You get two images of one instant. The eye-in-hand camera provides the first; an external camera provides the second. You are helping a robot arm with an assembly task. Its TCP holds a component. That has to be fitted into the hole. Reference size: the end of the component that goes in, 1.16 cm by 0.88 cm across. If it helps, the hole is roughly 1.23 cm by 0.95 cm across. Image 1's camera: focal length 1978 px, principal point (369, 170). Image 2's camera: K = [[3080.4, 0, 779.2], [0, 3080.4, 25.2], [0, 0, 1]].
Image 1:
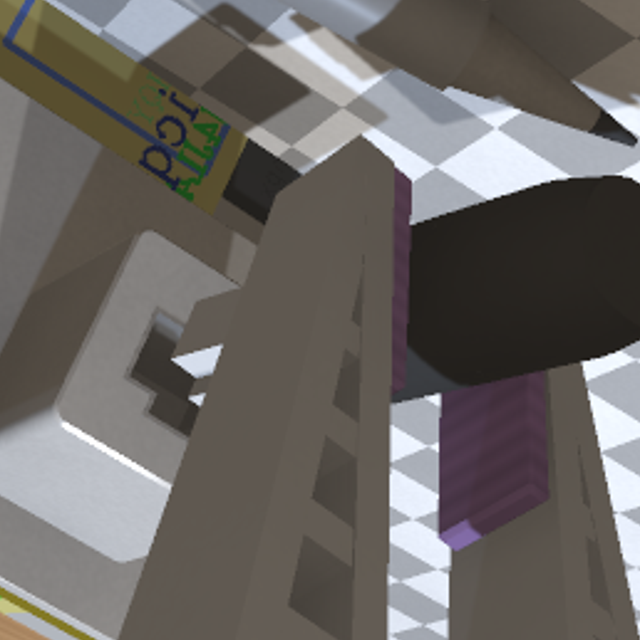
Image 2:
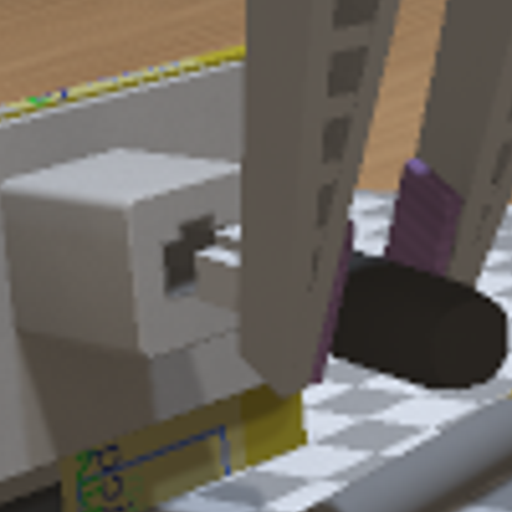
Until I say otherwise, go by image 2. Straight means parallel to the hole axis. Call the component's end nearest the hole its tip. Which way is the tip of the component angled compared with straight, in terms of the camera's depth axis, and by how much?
Away from the camera, 7.1°
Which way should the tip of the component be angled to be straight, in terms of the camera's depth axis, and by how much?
Toward the camera, 7.1°
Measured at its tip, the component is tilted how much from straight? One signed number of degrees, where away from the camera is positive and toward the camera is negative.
+7.1°
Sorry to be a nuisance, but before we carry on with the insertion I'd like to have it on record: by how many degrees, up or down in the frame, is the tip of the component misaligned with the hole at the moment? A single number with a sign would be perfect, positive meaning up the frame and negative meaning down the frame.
+5.4°
